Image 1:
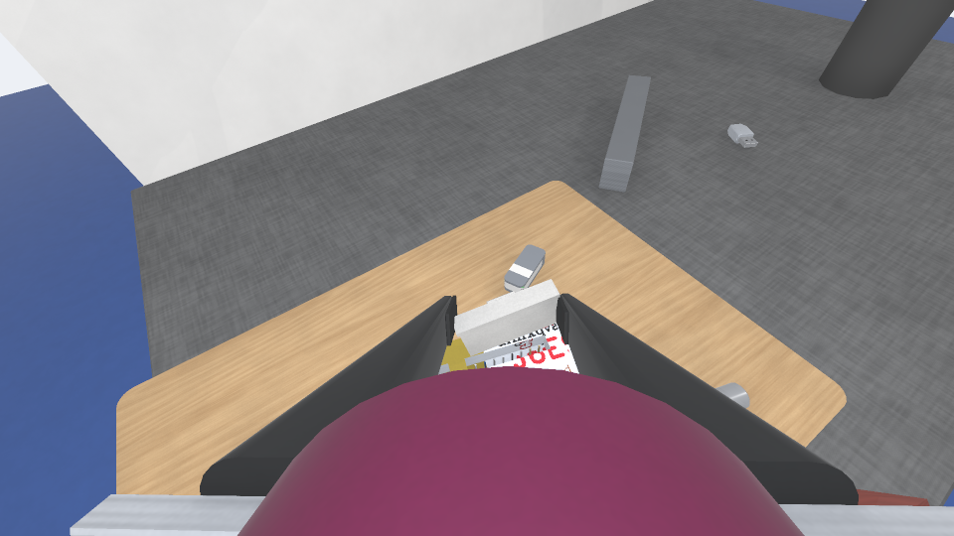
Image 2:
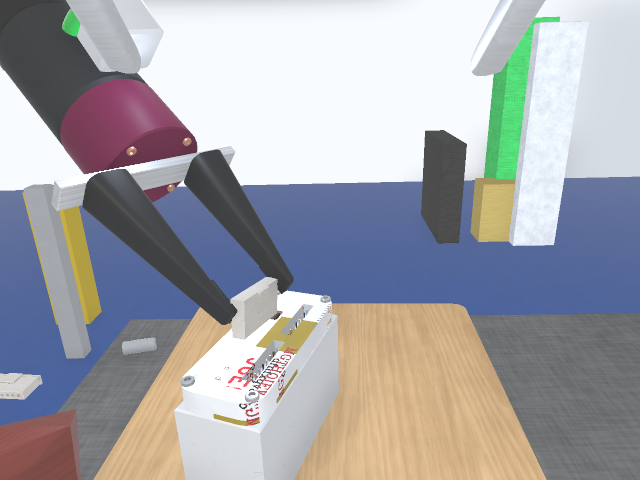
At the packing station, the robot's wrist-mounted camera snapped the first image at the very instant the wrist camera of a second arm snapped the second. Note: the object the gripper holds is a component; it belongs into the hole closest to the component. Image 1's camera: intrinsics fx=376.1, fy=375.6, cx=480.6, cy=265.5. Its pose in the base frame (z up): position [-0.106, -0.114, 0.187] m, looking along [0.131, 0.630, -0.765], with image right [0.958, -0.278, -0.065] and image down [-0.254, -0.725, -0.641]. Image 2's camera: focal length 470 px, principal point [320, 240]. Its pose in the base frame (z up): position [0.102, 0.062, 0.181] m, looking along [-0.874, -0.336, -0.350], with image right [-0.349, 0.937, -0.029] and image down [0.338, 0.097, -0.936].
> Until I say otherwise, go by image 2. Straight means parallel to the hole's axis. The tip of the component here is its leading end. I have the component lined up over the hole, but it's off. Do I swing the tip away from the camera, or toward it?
Away from the camera.

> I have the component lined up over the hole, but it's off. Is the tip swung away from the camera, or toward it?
Toward the camera.

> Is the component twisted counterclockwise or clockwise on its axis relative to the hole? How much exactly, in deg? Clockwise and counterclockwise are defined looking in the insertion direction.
1.1 deg counterclockwise

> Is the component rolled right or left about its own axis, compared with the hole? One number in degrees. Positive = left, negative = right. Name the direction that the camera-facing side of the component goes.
-1.1

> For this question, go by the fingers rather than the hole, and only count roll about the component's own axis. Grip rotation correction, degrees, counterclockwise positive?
-18.7°

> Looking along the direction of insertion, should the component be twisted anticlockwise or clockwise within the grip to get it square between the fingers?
clockwise

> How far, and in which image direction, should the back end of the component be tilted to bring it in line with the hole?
4.3° to the left
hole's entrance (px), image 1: [507, 353]
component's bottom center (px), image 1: [512, 332]
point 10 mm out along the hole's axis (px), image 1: [507, 342]
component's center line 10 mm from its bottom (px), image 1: [508, 319]
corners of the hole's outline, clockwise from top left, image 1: [464, 358], [544, 334], [550, 348], [468, 373]
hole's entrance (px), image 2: [264, 359]
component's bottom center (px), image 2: [256, 324]
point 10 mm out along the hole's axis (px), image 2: [263, 343]
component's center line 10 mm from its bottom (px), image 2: [256, 306]
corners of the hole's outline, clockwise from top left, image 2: [273, 340], [285, 342], [253, 382], [241, 379]
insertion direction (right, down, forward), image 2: [0.03, 0.94, 0.35]
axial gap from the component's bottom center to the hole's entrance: 0.0215 m
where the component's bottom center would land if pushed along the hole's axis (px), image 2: [259, 360]
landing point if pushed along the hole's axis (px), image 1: [512, 357]

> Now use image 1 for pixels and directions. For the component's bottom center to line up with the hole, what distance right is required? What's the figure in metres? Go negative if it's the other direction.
-0.0021

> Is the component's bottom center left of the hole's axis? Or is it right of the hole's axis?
right
